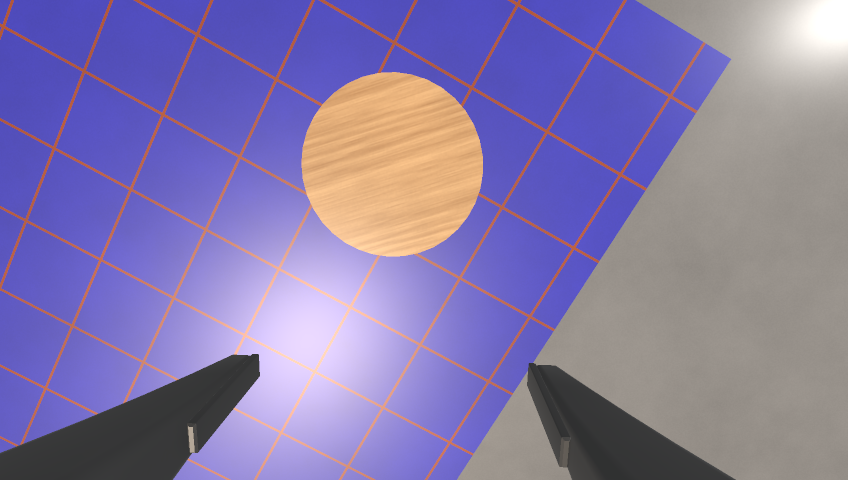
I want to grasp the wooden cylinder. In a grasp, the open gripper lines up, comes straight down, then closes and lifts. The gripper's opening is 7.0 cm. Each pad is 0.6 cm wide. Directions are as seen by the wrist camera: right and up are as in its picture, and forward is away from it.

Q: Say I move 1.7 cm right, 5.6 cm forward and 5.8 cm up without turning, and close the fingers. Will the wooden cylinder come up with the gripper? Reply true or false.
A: false
